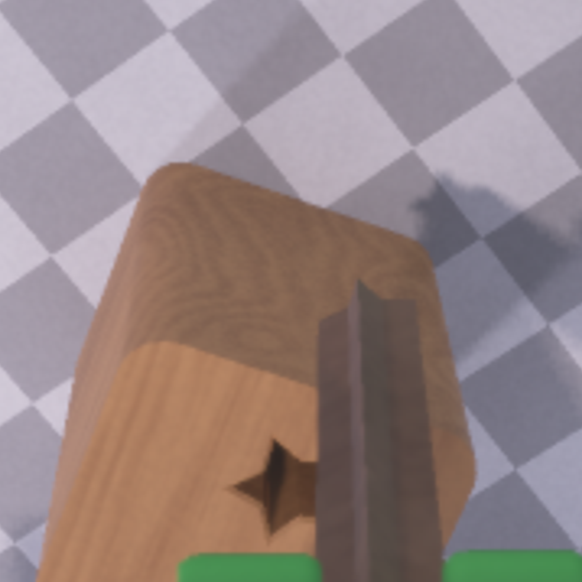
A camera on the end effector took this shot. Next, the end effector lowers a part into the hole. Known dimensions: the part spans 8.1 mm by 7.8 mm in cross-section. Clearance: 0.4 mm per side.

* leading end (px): (370, 324)
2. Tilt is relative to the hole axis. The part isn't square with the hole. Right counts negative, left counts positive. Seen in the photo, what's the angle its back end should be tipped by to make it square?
-2°
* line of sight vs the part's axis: 25°
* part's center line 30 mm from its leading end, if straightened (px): (399, 535)
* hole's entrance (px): (290, 491)
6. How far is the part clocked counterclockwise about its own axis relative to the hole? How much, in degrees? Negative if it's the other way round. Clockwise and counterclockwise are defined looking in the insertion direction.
-1
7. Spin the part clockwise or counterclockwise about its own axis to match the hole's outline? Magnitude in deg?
counterclockwise, 1°
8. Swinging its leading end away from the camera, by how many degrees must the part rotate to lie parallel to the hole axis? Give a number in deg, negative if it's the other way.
-2
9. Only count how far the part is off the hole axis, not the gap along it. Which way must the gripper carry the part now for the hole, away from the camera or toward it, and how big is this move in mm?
Away from the camera, 17 mm.
